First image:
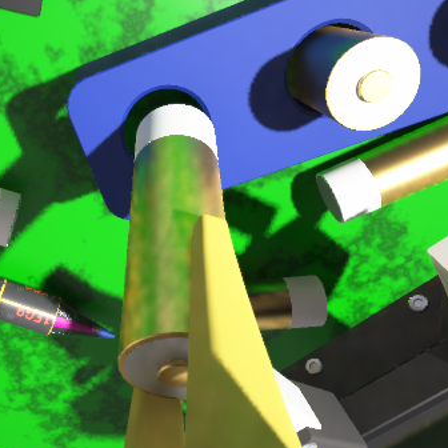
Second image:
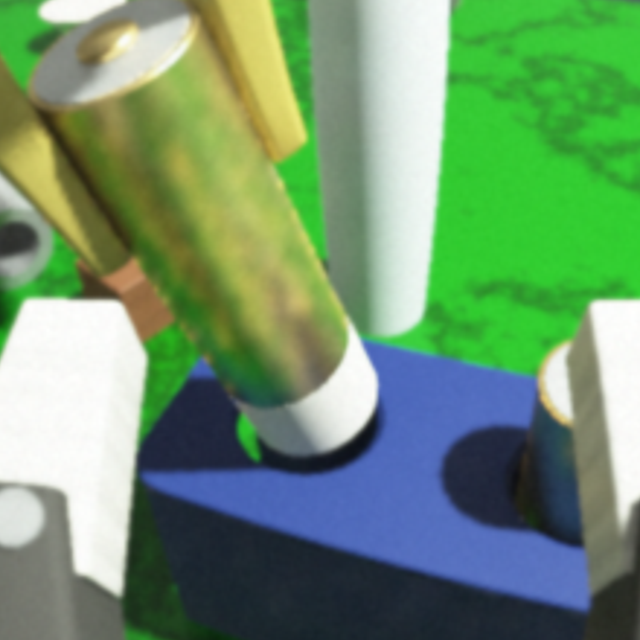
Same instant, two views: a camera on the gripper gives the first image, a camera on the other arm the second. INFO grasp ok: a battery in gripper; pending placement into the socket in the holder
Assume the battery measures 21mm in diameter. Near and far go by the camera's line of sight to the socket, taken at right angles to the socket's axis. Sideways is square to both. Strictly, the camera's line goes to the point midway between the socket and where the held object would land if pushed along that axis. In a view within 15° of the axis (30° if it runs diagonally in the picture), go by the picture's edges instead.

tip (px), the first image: (175, 138)
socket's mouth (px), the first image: (166, 131)
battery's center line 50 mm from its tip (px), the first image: (177, 279)
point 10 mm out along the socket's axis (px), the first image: (170, 141)
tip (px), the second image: (313, 399)
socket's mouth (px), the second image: (307, 416)
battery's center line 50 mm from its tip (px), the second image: (182, 177)
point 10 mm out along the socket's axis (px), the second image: (304, 374)
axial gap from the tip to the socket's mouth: 6 mm
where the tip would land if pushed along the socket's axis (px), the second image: (315, 422)
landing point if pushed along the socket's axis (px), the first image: (172, 132)
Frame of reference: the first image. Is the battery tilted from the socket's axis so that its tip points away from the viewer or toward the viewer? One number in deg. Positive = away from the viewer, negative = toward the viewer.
-13.9
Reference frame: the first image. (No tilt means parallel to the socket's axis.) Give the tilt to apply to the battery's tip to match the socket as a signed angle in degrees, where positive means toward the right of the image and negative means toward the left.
-12.8°
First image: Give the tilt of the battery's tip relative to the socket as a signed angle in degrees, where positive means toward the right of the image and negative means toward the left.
+12.8°
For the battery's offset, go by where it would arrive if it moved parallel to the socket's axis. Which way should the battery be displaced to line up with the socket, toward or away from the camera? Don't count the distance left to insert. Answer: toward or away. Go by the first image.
toward
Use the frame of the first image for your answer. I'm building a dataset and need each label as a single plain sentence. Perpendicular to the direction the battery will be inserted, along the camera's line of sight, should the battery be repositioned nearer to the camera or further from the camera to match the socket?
It should be repositioned nearer to the camera.
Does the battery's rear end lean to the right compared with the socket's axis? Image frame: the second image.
no
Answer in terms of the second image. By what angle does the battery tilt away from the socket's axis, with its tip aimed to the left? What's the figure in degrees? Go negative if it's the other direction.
-16.7
